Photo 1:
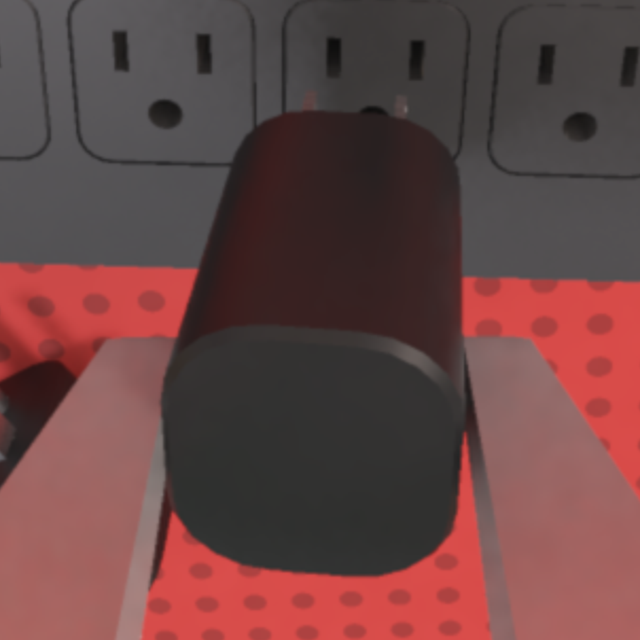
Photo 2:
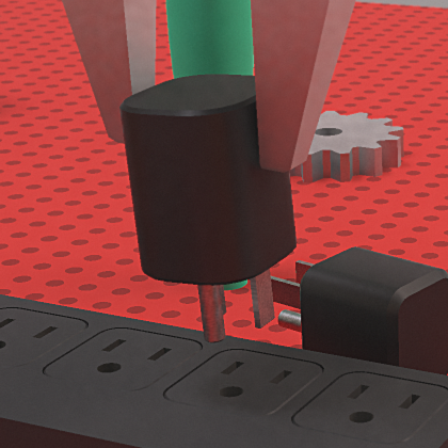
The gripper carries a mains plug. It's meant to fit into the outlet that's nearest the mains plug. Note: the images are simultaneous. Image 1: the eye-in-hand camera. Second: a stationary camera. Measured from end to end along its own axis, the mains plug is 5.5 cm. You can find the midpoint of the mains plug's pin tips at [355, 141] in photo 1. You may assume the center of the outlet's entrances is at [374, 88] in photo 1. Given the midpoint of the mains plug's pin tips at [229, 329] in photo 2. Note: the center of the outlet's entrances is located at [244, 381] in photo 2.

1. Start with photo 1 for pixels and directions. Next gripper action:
Swing the mains plug's rear end 3.6 degrees right, pivoting on its leading end. Move the mains plug 2.6 mm right and 1.1 mm to the near side. Then slide it straight in.
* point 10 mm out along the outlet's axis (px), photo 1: [374, 124]
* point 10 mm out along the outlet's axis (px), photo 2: [242, 340]
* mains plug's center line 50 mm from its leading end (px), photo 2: [203, 113]
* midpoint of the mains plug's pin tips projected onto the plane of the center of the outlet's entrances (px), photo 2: [232, 381]
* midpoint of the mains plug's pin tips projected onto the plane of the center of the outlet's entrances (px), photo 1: [356, 94]
